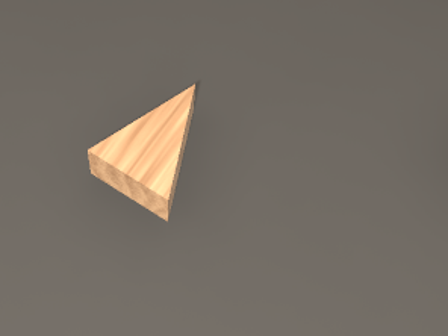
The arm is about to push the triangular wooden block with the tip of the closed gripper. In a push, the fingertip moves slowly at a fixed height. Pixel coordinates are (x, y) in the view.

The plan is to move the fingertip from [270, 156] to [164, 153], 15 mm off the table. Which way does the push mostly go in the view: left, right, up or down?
left

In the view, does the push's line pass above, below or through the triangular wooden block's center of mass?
Through it

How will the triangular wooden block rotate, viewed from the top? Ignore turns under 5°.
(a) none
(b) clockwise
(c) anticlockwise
a
